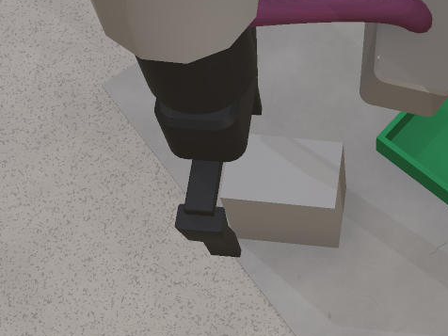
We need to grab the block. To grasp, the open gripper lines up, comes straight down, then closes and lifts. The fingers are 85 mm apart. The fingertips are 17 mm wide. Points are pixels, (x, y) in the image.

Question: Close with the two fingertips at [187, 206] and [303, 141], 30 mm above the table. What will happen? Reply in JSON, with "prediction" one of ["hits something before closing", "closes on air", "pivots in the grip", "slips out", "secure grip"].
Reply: {"prediction": "slips out"}
